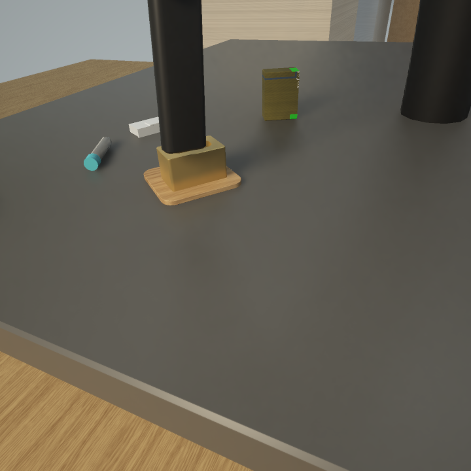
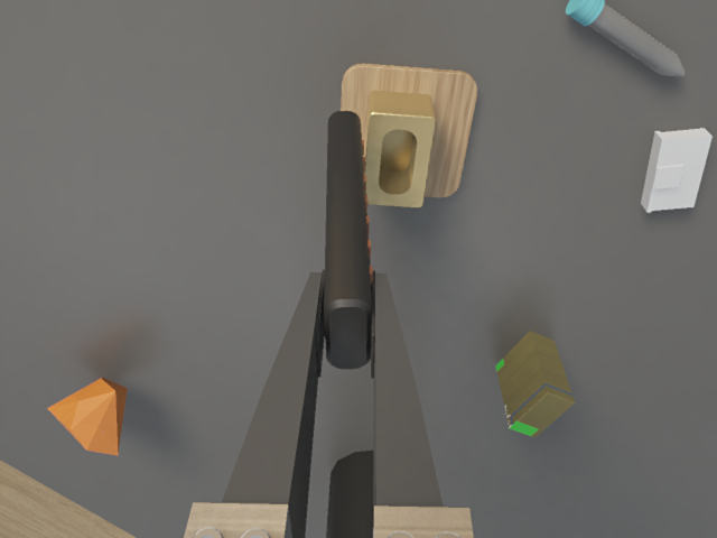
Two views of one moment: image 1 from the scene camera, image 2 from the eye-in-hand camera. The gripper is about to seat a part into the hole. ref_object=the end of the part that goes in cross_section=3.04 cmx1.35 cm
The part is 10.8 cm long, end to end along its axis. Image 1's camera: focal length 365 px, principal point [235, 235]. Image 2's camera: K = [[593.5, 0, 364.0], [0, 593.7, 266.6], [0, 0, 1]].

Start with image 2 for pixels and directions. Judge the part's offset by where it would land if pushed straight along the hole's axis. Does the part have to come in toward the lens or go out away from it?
out

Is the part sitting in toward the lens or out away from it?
in

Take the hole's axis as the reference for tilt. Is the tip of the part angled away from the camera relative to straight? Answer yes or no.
no

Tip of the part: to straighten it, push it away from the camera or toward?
Away

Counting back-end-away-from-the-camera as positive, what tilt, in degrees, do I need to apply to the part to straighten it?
-5 degrees

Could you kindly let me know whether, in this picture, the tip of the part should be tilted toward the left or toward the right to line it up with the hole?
The tip should be tilted toward the right.

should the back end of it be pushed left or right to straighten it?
left

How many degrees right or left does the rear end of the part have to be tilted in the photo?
3° left.

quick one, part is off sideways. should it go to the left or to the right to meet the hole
to the right

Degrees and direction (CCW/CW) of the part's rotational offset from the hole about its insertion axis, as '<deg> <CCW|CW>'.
4 CCW
